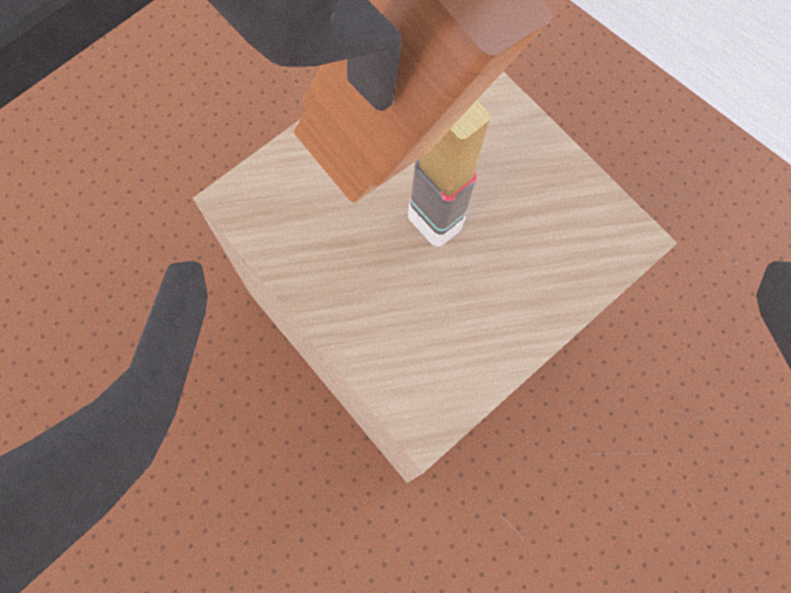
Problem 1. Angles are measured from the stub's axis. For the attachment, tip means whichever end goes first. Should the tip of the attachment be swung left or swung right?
It should be swung right.
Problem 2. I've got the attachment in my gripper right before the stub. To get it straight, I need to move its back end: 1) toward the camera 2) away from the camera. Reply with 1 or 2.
1
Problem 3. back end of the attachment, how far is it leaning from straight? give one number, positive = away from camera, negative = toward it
+10°
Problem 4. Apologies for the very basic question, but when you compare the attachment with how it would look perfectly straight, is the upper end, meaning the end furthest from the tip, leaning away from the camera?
Yes
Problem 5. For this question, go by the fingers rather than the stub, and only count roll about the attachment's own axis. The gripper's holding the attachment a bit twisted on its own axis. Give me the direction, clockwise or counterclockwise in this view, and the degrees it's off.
Clockwise, 2°
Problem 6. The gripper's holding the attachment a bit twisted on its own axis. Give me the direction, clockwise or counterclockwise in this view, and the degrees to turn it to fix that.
Counterclockwise, 2°
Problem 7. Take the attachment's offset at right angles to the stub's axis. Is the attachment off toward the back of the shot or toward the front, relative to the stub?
Toward the front
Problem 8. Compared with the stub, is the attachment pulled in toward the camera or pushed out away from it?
Pulled in
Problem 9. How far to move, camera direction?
22 mm away from the camera.
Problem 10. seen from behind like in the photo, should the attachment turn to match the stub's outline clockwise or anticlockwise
clockwise
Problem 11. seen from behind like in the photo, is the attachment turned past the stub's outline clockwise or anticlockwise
anticlockwise
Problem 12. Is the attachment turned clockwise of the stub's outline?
No.
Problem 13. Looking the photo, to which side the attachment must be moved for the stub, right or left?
Right
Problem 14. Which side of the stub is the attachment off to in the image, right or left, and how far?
Left, 23 mm
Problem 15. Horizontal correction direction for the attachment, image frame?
right
